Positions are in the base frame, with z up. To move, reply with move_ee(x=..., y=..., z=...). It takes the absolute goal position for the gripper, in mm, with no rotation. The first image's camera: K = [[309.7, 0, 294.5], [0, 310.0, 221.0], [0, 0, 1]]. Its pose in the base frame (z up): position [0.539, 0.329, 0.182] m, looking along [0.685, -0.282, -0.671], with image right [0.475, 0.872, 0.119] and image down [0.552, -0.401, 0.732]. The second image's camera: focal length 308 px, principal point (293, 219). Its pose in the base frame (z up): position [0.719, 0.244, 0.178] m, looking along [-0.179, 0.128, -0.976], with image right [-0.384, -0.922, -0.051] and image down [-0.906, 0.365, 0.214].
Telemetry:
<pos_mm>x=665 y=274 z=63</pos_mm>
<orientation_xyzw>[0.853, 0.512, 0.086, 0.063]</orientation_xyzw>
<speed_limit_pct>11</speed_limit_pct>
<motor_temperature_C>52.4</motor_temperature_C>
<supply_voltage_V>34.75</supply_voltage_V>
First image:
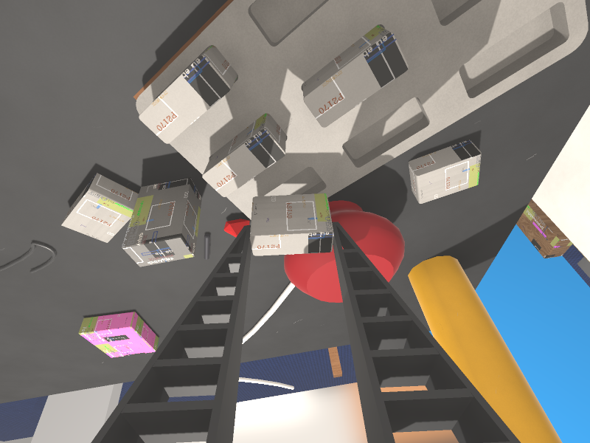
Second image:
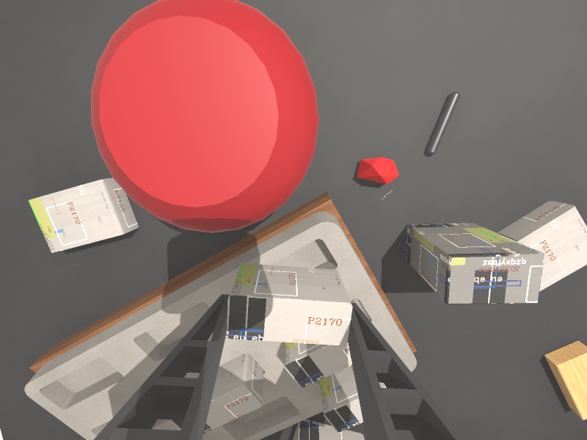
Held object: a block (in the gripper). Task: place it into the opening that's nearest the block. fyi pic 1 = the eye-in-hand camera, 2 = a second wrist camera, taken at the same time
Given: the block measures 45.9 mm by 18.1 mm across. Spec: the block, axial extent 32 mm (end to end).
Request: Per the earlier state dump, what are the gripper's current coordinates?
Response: x=665 y=274 z=63

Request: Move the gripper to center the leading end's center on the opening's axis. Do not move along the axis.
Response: move_ee(x=664, y=274, z=63)
